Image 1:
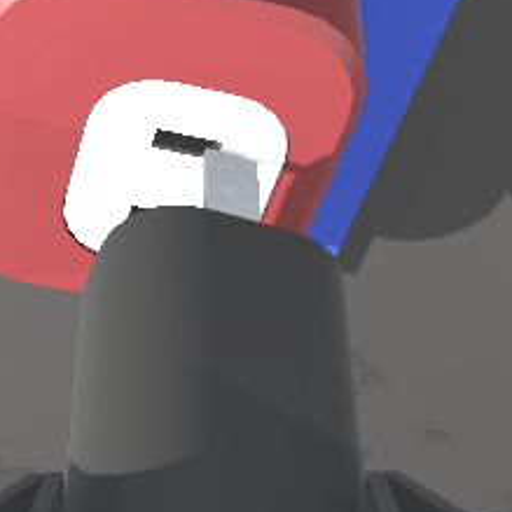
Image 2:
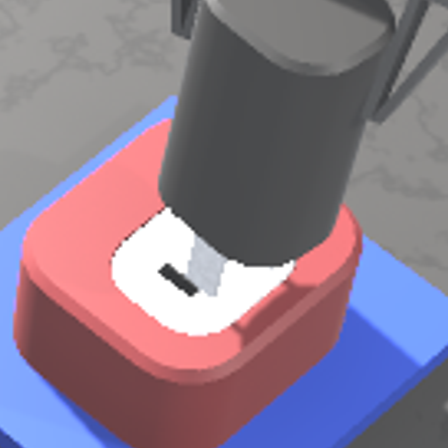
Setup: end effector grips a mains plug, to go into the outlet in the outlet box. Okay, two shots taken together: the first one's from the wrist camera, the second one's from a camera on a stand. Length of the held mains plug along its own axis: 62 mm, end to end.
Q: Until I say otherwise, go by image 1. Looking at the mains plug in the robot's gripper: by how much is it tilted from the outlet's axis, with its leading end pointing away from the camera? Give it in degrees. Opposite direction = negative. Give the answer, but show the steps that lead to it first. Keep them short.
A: If it were straight, the mains plug would be seen about 44° from end-on
It's seen about 40° from end-on
Its tail end leans 44 - 40 = 4° toward the camera, so its leading end points away from the camera
=> +4
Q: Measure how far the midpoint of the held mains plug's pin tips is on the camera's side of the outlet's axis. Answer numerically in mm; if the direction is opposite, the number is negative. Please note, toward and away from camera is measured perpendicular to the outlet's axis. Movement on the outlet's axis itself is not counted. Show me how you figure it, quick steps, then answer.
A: Image 1: leading end at (211, 197), outlet at (173, 183)
Image 2: leading end at (228, 269), outlet at (204, 259)
Let g be the gap along the axis, d the offset away from image 1's camera, and s the offset to the right in image 1
s ≈ 4.6 mm
In image 1 it looks 1.5 mm out along the axis: 0.69 g + 0.73 d - 0.01 s = 1.5
In image 2 it looks -0.9 mm out along the axis: 0.63 g - 0.74 d - 0.26 s = -0.9
Solving: g = 1.4 mm, d = 0.8 mm
=> -0.8
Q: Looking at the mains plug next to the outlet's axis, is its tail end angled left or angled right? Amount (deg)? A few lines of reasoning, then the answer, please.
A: Leading end at (211, 197)
30 mm back along its center line: (213, 382)
If it were straight, that would be at (208, 396)
The difference has a component of 4.1 px right
At about 9.58 px/mm, that's 4.1 / 9.58 = 0.4 mm
Its tail end leans asin(0.4 / 30) = 1° that way, so its leading end points left
=> right, 1°
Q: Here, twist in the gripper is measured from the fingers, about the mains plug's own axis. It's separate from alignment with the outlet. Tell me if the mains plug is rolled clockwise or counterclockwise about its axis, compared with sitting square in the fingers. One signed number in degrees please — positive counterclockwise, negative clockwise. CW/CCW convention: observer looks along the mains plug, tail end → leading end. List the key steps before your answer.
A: Across its leading end, its midline runs from (186, 190) to (236, 204)
Square in the fingers, that would run from (185, 197) to (238, 197)
So it's rolled about 20° clockwise
=> -20
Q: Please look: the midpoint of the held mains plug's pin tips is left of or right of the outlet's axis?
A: right
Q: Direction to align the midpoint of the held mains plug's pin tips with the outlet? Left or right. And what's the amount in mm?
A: left, 4.6 mm
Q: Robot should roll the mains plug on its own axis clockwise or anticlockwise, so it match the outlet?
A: anticlockwise
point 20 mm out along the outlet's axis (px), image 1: (167, 308)
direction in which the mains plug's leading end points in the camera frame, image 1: [0.01, -0.68, 0.74]
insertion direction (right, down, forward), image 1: [0.03, -0.73, 0.68]
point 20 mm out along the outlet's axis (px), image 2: (220, 182)
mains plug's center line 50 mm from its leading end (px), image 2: (286, 54)
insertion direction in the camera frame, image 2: [0.00, 0.55, 0.83]
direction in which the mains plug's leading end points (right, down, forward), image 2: [-0.05, 0.60, 0.80]
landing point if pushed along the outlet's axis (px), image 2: (227, 274)
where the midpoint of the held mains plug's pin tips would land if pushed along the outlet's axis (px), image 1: (212, 189)
